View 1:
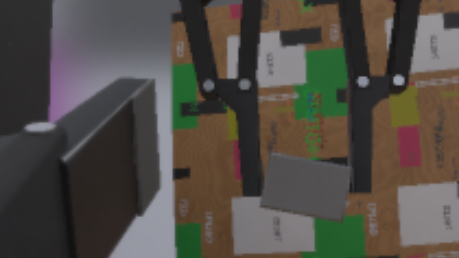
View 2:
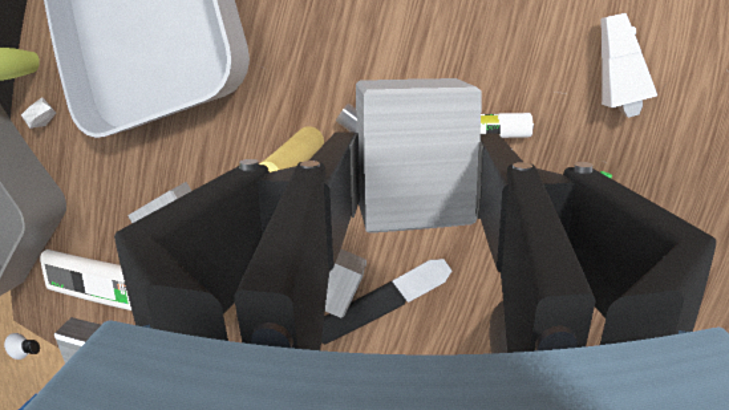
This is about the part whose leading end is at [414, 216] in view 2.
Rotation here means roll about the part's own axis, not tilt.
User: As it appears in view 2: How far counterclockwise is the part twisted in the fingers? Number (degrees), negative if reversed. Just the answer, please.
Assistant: 12

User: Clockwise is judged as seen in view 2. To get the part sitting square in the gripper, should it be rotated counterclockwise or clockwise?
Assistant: Clockwise

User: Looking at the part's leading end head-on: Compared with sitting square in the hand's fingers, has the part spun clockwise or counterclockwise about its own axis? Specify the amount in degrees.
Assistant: 12° clockwise

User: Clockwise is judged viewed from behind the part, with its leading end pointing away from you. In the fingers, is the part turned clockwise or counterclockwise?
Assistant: Counterclockwise

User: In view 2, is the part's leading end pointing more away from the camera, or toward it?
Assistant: Away
